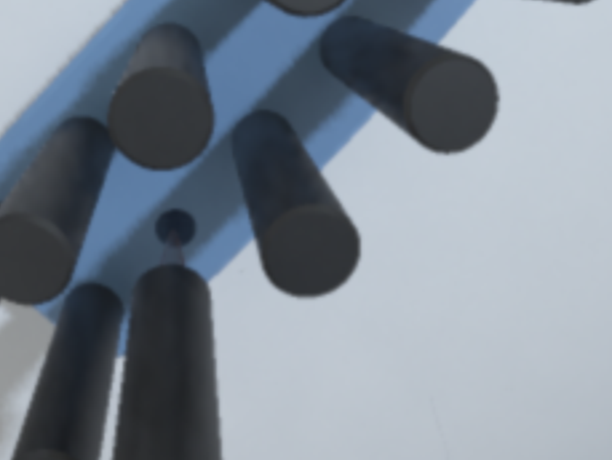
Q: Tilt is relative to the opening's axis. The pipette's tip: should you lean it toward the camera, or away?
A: away
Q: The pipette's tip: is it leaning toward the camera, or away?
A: toward
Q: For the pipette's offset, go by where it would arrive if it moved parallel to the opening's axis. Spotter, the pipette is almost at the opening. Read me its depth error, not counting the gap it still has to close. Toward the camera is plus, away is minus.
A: +2.8 mm
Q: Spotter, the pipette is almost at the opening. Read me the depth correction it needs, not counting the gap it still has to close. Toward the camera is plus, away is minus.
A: -2.8 mm
